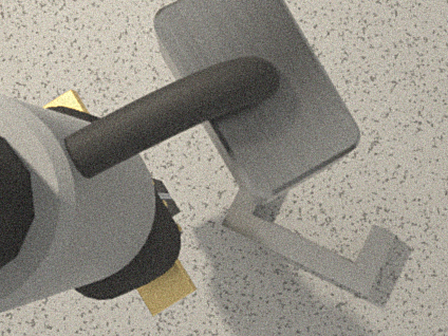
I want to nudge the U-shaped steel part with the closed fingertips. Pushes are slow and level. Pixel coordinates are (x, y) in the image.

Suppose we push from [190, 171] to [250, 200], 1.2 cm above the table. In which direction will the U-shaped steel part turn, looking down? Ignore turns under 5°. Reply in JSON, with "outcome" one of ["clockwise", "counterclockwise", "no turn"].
{"outcome": "no turn"}
